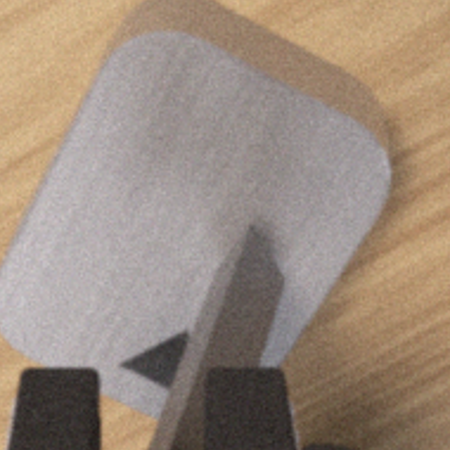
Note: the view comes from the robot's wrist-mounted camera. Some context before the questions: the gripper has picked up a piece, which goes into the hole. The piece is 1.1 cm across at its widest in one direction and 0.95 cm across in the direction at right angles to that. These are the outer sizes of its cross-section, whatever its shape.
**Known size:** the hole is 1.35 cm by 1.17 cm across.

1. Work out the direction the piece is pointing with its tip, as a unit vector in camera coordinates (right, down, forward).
[0.23, -0.57, 0.79]
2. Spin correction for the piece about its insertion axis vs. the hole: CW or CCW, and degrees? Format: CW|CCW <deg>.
CW 27
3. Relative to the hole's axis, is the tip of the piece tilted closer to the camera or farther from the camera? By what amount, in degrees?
6 degrees closer
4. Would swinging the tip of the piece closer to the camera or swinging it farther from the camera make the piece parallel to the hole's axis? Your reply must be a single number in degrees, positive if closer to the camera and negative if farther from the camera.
-6
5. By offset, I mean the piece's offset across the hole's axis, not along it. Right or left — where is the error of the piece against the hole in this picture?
Right
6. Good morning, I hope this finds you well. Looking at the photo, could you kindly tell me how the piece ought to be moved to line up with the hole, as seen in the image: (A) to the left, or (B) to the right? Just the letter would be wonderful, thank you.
A
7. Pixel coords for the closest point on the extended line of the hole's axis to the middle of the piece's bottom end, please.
(164, 376)
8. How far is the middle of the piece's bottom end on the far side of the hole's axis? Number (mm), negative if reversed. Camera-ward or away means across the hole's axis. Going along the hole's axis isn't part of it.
-22.9
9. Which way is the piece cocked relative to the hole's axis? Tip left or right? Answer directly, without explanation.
Right
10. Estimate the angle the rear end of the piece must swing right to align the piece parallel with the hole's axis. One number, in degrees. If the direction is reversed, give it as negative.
7
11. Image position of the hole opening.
(166, 365)
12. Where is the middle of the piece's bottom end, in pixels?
(250, 258)
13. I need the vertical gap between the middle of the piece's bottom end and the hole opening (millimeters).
3.7
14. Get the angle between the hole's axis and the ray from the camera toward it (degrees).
31
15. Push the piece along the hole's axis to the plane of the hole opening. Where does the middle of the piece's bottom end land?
(251, 247)
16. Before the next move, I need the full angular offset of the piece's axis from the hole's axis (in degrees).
9
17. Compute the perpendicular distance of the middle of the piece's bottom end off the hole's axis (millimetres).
25.2
